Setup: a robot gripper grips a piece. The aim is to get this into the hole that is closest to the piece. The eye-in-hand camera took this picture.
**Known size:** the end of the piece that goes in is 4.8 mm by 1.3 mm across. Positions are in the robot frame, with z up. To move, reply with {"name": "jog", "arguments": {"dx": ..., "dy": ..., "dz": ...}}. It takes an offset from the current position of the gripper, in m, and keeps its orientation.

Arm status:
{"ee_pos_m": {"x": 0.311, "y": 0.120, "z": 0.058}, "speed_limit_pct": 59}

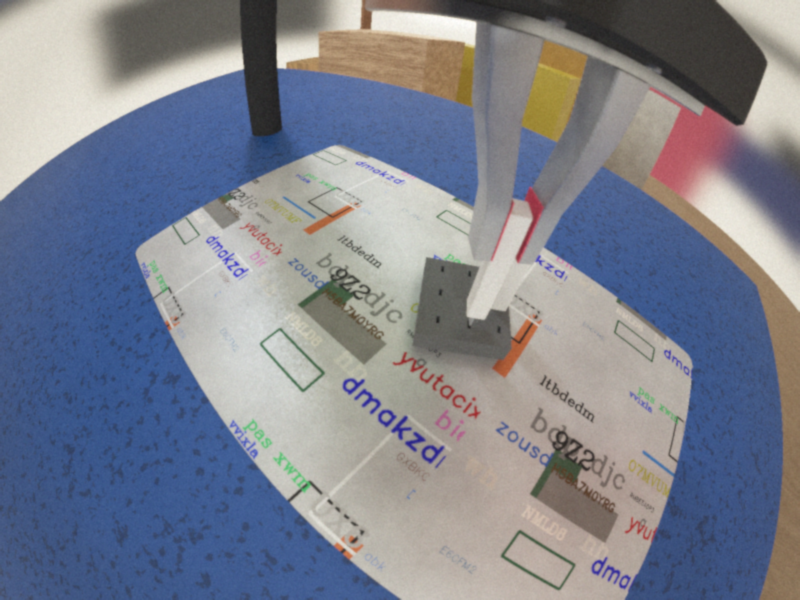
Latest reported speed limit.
59%
